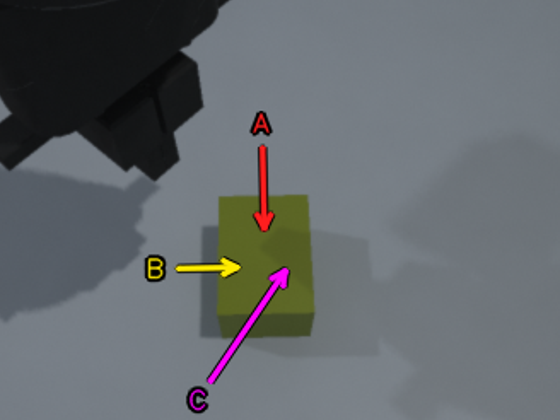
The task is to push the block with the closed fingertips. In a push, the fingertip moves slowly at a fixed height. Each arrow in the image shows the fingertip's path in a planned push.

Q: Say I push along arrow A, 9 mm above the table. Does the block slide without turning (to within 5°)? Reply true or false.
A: true
